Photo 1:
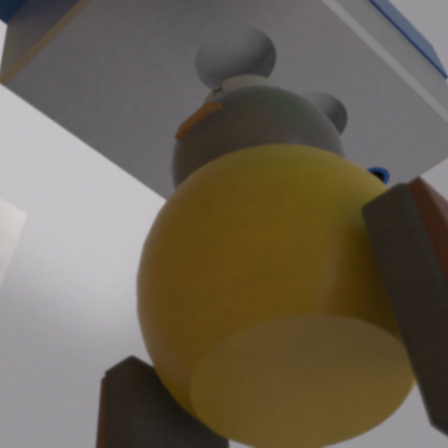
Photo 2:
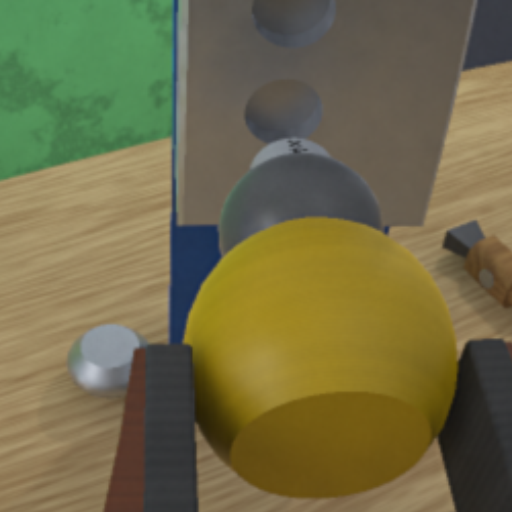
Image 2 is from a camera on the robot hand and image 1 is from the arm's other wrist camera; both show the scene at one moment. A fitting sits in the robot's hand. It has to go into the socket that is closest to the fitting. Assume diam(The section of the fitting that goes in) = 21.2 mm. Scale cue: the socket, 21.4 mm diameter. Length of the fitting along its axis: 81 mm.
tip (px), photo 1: (244, 110)
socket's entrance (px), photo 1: (235, 60)
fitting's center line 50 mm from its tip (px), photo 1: (274, 257)
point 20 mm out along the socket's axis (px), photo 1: (244, 106)
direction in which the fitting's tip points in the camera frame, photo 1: [0.01, -0.64, 0.77]
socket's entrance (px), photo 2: (283, 113)
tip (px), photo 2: (291, 170)
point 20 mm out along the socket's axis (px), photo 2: (294, 154)
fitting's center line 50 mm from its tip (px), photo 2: (314, 323)
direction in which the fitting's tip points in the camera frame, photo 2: [0.03, -0.70, 0.71]
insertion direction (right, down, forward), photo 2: [0.00, -0.67, 0.74]
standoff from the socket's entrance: 24 mm
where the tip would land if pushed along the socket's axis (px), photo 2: (279, 119)
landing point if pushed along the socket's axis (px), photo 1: (233, 54)
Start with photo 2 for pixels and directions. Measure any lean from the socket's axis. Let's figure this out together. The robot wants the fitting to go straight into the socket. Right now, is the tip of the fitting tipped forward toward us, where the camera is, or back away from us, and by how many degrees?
Forward toward us, 2 degrees.
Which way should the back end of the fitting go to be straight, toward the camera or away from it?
Toward the camera, by 2°.
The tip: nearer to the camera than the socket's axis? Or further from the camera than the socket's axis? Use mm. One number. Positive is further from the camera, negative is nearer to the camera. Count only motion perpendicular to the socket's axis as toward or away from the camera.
2
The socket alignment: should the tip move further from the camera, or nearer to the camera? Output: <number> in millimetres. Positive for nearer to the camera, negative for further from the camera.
2
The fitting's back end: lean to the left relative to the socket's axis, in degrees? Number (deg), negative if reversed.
2
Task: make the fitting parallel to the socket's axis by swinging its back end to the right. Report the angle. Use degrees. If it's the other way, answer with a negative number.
2
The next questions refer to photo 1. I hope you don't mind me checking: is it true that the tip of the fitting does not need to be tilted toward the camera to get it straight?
No
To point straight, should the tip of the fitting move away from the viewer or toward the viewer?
toward
